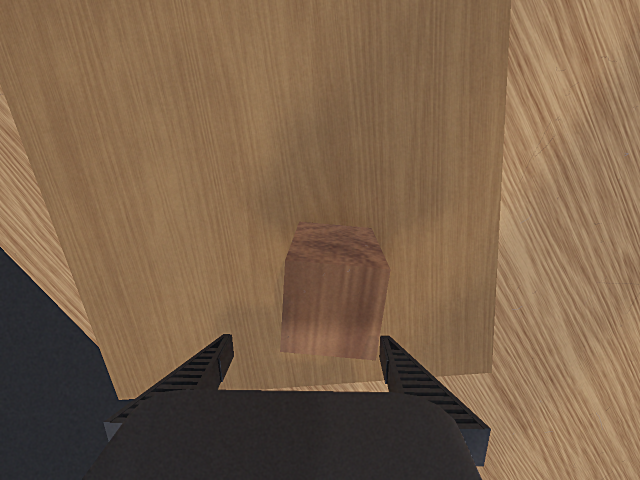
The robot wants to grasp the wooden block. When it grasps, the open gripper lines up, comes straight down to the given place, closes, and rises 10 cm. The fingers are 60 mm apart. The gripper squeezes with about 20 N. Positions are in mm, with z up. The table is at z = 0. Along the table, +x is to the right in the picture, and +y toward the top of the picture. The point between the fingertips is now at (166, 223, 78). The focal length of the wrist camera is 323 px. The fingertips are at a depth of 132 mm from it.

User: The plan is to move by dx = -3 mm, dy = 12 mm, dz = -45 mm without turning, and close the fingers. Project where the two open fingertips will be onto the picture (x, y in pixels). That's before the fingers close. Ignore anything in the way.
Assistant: (249, 274) and (362, 274)

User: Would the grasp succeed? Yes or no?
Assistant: No

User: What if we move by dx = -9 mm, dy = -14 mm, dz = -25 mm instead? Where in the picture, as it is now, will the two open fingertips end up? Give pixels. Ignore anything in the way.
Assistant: (232, 337) and (352, 338)

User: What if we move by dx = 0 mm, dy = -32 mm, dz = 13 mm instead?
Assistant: (230, 433) and (380, 436)

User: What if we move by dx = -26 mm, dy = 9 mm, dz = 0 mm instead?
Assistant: (167, 324) and (315, 325)

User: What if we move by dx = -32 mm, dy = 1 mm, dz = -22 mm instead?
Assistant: (180, 313) and (305, 314)

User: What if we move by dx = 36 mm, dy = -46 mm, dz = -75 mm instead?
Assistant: (323, 336) and (413, 337)

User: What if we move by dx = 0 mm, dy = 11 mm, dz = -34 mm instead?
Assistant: (250, 284) and (371, 284)

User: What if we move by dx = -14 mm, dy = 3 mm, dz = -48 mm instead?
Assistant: (231, 286) and (340, 286)

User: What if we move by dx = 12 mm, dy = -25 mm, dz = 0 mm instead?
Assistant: (266, 393) and (405, 395)
